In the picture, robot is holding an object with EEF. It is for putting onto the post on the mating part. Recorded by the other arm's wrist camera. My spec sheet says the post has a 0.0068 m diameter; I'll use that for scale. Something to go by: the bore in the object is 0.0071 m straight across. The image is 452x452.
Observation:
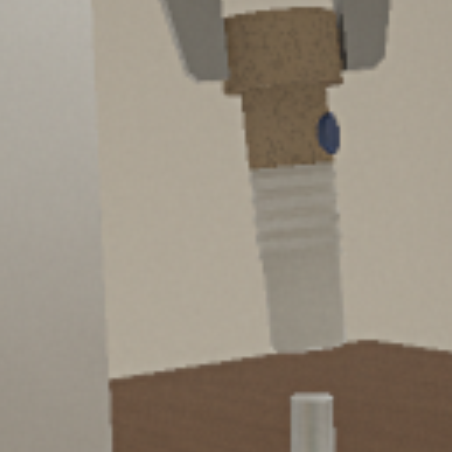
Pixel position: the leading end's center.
(309, 346)

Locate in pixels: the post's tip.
(311, 397)

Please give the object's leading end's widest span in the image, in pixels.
76

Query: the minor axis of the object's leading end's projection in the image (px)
9

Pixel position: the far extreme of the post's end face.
(311, 393)

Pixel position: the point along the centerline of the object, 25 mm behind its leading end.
(293, 186)

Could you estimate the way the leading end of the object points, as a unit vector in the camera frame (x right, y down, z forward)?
[0.11, 0.96, 0.24]

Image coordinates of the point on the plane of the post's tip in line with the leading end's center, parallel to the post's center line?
(310, 396)

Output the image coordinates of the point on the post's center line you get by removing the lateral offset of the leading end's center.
(310, 347)

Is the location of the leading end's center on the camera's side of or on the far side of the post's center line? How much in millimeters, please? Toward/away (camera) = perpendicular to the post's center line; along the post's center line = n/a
Unclear from this view: probably between 1.0 mm to the camera's side and 12.0 mm to the far side. I'd look again from closer, or from another side.

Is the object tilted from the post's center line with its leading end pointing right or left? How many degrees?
4° right

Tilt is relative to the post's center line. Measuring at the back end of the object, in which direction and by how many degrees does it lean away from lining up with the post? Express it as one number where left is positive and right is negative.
+4°
